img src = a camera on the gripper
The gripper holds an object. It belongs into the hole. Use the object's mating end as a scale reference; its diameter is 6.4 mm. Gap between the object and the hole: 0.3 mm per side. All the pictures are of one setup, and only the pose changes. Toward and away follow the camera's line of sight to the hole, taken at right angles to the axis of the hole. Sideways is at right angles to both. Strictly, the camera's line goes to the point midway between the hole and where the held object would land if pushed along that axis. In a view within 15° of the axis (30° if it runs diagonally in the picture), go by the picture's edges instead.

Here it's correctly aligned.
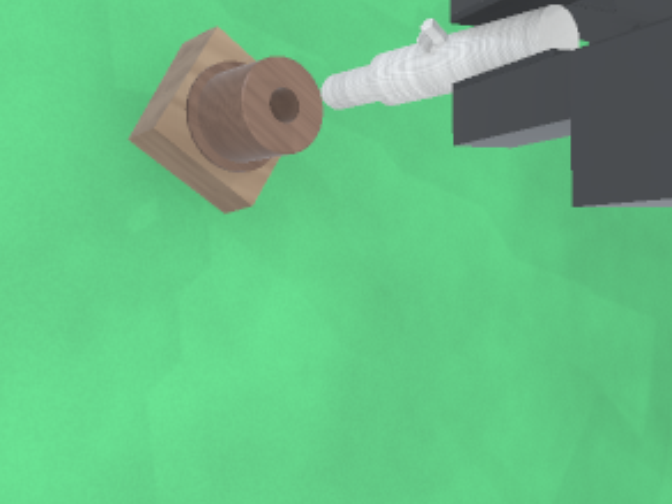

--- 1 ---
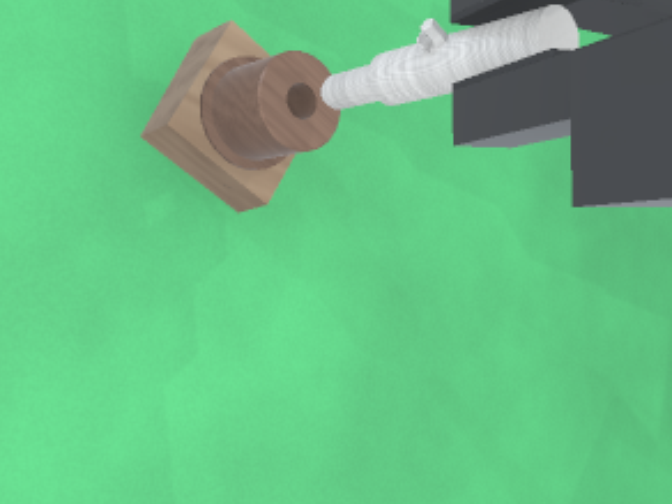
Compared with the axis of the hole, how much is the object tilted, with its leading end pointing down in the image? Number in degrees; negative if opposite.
0

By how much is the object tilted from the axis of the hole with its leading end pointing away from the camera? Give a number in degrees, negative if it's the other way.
0
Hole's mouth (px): [301, 101]
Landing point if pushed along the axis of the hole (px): [302, 100]

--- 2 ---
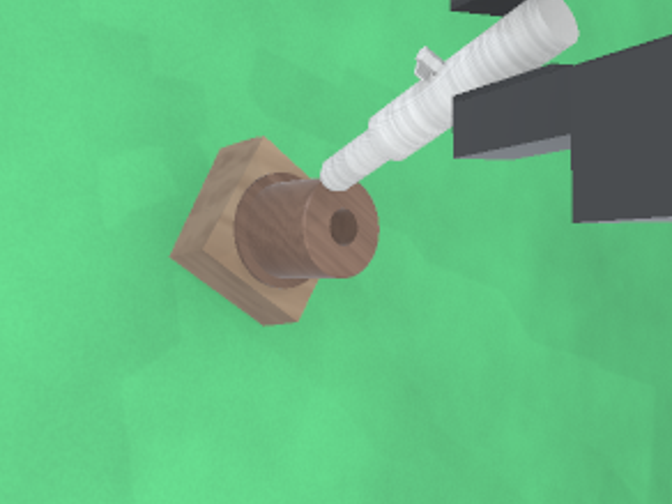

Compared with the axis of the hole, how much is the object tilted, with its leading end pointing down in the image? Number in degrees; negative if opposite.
21
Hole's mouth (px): [343, 227]
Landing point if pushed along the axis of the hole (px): [322, 180]

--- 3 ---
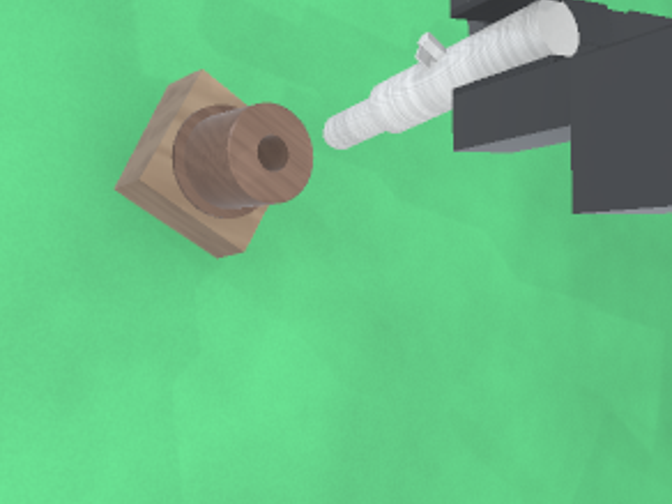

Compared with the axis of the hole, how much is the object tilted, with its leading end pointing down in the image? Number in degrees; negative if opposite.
9

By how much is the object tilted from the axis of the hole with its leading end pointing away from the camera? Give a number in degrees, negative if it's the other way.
-3
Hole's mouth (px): [273, 153]
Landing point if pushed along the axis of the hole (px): [296, 142]

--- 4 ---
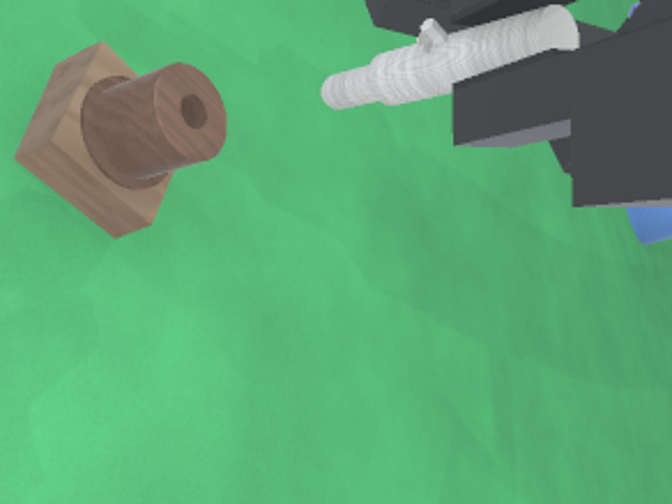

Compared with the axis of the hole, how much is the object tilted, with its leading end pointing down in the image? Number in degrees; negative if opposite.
-2

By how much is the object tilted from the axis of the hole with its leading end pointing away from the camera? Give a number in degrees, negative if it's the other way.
19
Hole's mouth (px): [193, 111]
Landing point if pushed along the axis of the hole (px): [223, 127]

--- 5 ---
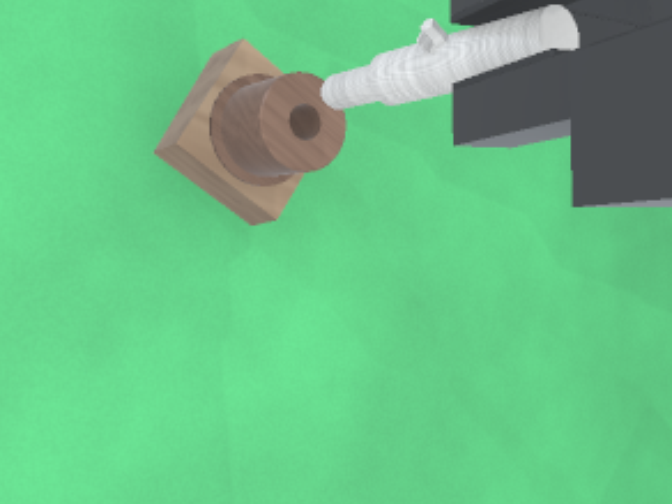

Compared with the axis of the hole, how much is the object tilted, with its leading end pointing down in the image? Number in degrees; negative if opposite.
0

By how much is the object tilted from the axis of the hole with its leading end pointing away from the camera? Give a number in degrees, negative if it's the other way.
-6
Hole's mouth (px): [305, 122]
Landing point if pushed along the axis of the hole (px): [303, 100]

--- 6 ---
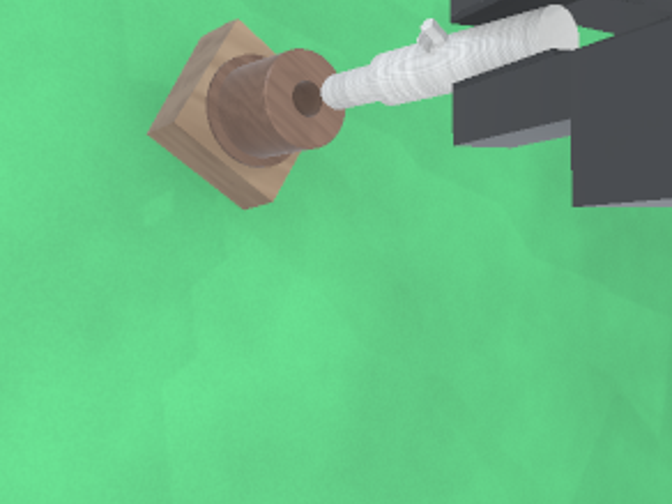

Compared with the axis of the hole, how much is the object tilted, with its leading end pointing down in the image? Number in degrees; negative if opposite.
0

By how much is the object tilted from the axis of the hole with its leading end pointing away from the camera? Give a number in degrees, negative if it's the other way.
0
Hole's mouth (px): [307, 98]
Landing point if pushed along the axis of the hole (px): [301, 101]

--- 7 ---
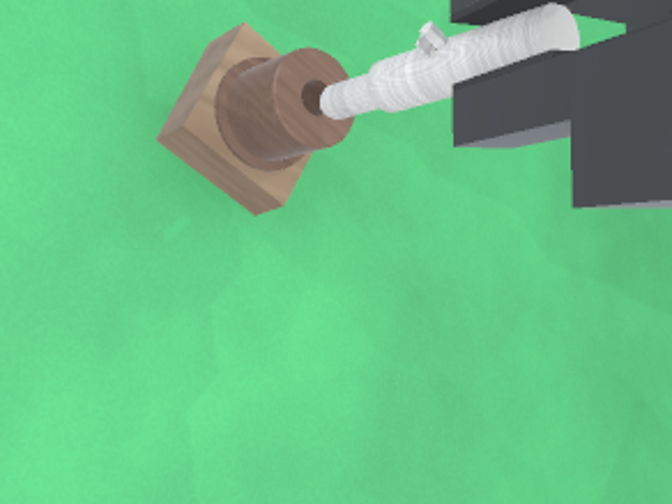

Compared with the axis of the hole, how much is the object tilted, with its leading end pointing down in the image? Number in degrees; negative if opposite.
0

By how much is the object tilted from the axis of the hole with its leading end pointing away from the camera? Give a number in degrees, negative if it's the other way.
-1
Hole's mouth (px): [316, 97]
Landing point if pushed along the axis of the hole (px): [309, 110]
